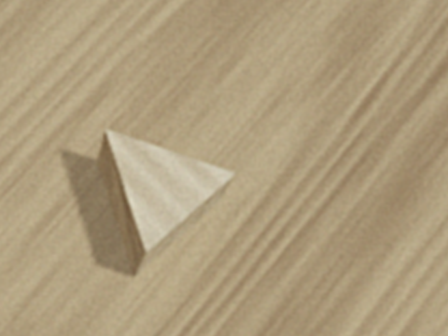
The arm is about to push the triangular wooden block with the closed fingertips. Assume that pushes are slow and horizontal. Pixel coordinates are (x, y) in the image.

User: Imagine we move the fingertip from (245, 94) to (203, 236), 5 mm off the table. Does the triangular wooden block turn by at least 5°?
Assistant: Yes.
